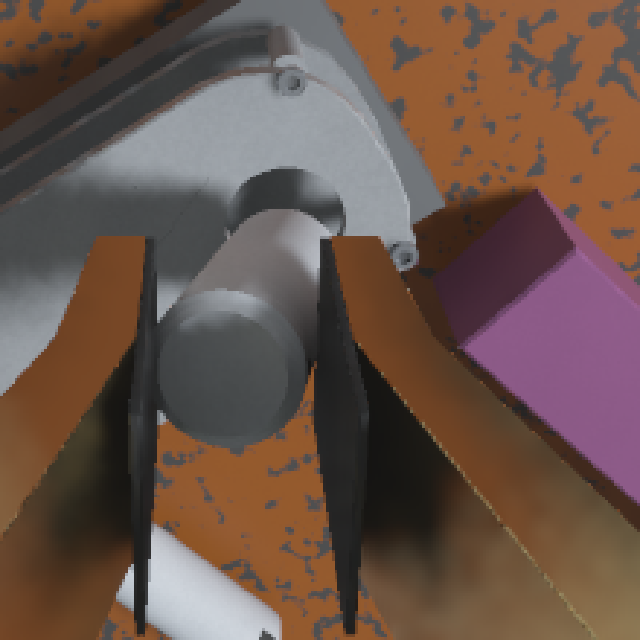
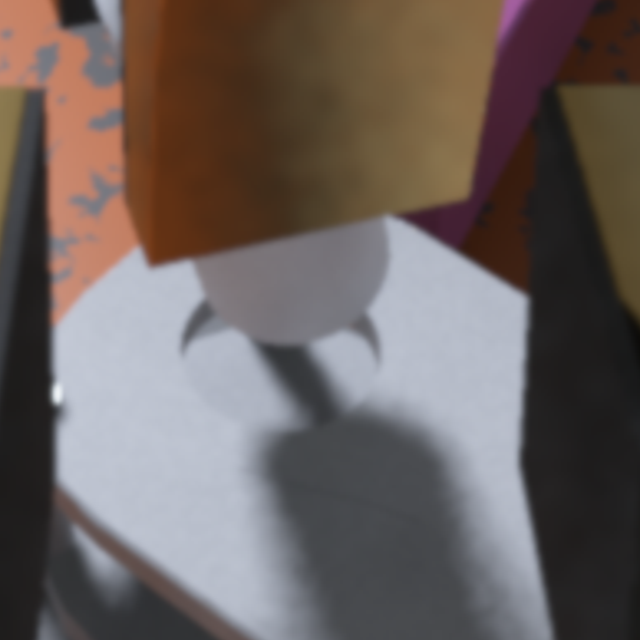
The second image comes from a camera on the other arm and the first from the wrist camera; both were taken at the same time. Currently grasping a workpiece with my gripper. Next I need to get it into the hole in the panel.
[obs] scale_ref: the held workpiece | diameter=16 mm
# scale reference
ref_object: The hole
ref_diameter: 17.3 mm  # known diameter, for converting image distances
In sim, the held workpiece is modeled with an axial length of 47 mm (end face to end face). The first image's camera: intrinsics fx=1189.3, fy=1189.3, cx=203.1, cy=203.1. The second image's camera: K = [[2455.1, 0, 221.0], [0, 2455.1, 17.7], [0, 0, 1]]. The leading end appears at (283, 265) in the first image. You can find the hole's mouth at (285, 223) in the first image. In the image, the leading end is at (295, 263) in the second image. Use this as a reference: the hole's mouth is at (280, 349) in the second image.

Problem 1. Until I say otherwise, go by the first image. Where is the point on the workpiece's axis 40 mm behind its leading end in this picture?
(234, 353)

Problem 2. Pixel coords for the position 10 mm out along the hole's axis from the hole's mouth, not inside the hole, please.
(290, 254)

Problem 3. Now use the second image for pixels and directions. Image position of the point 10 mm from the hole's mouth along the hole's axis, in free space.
(284, 273)

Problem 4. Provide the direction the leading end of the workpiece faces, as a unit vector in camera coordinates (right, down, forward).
[0.15, 0.52, 0.84]

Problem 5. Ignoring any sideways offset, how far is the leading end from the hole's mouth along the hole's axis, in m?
0.0122 m

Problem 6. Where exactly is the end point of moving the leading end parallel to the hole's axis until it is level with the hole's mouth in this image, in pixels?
(290, 356)

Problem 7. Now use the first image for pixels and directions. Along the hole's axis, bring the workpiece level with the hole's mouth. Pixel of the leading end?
(278, 227)

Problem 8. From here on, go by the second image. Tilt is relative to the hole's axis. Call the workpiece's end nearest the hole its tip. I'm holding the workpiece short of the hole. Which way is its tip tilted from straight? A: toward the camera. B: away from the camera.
B

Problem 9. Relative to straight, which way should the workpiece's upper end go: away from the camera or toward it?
Its upper end should go away from the camera.

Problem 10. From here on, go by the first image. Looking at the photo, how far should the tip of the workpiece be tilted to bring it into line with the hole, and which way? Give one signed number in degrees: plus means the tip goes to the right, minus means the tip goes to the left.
-9°

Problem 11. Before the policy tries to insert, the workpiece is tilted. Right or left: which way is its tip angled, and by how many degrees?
Right, 9 degrees
